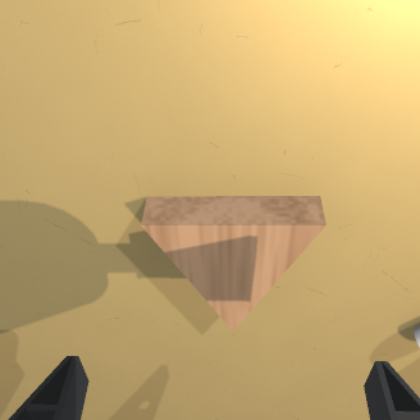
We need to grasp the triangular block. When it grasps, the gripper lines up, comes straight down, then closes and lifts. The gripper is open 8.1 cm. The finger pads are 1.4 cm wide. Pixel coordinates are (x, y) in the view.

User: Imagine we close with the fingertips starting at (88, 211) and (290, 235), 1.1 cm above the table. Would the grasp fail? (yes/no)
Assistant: yes
